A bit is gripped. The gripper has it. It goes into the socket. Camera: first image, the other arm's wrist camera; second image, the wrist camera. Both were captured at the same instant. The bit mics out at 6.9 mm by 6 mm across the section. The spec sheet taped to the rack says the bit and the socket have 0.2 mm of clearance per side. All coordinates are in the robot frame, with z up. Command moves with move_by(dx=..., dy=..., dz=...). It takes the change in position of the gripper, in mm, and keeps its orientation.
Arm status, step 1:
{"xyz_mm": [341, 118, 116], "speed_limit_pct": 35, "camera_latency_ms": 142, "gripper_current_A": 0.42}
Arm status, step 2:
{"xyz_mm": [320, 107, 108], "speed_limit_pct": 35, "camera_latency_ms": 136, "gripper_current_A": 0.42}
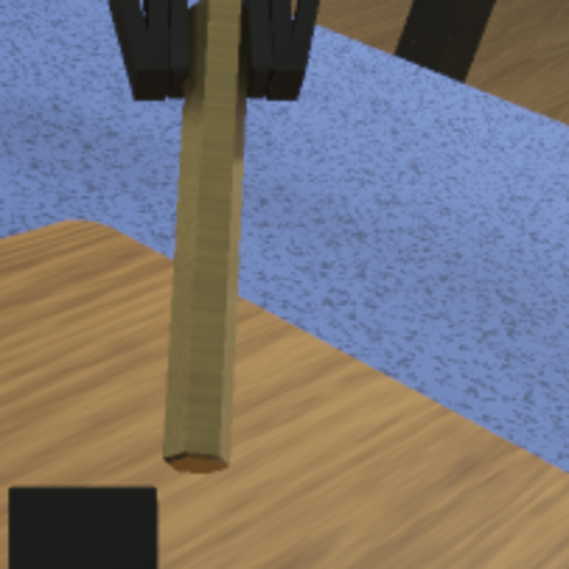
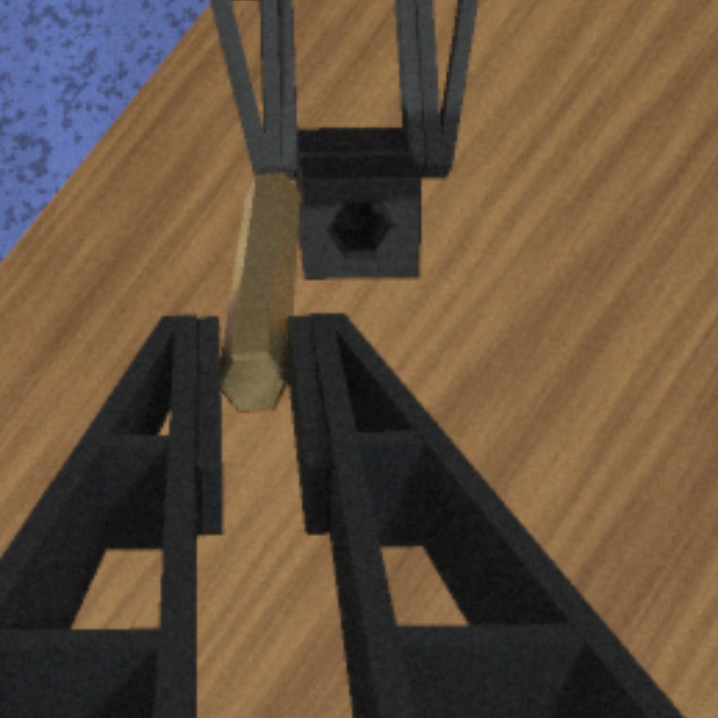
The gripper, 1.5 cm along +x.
move_by(dx=15, dy=0, dz=0)
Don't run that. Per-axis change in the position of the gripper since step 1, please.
[-21, -11, -8]
